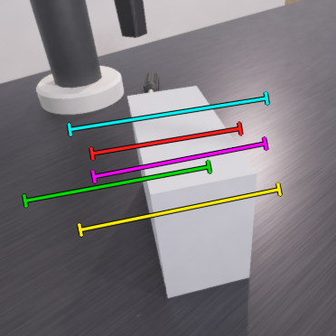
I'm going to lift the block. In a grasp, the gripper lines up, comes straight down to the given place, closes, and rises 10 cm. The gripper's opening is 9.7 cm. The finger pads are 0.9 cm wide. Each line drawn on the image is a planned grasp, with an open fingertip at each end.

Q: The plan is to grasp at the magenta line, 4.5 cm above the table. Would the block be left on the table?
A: No
